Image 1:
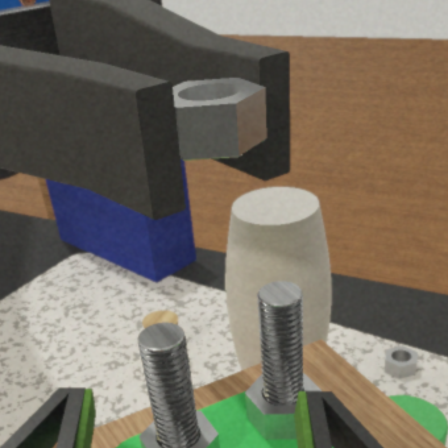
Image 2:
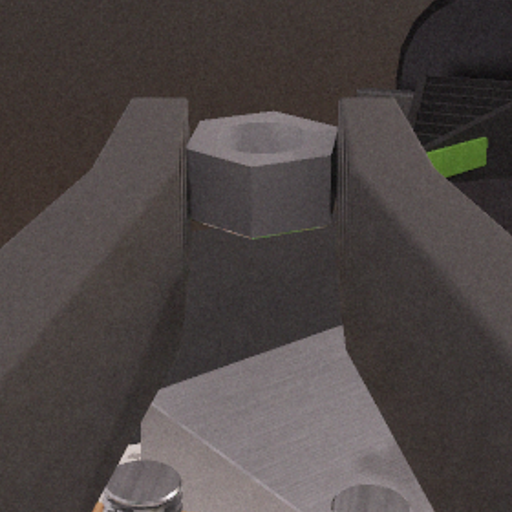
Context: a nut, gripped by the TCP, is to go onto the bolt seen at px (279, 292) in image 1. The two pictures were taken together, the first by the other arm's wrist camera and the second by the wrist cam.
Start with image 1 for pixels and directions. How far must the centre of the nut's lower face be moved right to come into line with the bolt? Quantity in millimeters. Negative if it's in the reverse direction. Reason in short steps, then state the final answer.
Bottom at (212, 143), bolt at (279, 292)
Gap along the axis ≈ 36.2 mm
Pushed straight on, it lands at (229, 317)
Its miss has a component of 52.3 px left
Scale that way ≈ 4.76 px/mm
Offset = 52.3 / 4.76 = 11.0 mm
Final answer: 11.0
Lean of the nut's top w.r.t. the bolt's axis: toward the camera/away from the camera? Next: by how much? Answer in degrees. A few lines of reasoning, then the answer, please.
If it were straight, the nut would be seen about 71° from end-on
It's seen about 72° from end-on
Its top leans 72 - 71 = 1° away from the camera, so its bottom points toward the camera
Final answer: away, 1 degree
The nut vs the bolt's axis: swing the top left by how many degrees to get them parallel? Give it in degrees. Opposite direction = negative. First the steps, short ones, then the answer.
Bottom at (212, 143)
10 mm back along its center line: (208, 82)
If it were straight, that would be at (207, 82)
The difference has a component of 0.8 px right
At about 6.13 px/mm, that's 0.8 / 6.13 = 0.1 mm
Its top leans asin(0.1 / 10) = 1° that way, so its bottom points left
Final answer: 1
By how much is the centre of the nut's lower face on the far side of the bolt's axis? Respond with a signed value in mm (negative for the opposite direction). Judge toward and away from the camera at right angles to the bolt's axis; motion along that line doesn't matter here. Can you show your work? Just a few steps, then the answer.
Image 1: bottom at (212, 143), bolt at (279, 292)
Image 2: bottom at (263, 207), bolt at (142, 480)
Let g be the gap along the axis, d the offset away from image 1's camera, and s the offset to the right in image 1
s ≈ -11.0 mm
In image 1 it looks 26.0 mm out along the axis: 0.85 g + 0.53 d + 0.02 s = 26.0
In image 2 it looks 29.8 mm out along the axis: 0.84 g - 0.41 d + 0.36 s = 29.8
Solving: g = 36.1 mm, d = -8.4 mm
Final answer: -8.4
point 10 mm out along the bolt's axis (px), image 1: (278, 250)
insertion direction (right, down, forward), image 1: [0.10, 0.78, 0.62]
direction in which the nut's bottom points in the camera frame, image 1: [0.09, 0.80, 0.60]
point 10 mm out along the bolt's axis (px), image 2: (142, 408)
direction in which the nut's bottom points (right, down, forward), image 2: [0.00, 0.94, 0.33]
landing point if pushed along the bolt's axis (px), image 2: (255, 482)
